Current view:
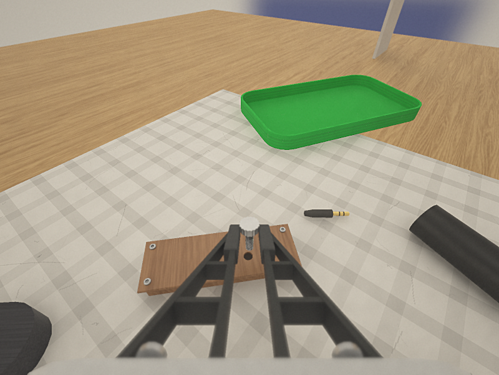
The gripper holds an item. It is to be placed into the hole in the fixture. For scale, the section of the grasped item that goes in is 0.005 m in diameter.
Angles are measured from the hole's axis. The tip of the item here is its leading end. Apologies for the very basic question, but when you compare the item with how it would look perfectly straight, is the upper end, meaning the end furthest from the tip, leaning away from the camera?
Yes
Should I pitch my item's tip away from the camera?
Yes.
